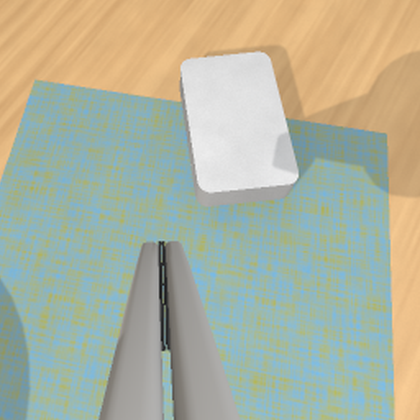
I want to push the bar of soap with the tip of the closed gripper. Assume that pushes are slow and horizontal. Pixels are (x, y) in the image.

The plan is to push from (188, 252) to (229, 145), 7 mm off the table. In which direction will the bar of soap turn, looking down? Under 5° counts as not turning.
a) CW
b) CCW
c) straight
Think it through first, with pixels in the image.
In the image, it goes mostly up.
The center of mass is at (233, 126).
The push's line passes through the center of mass.
Pushing up, through the center of mass, slides it with almost no turn.
Answer: c
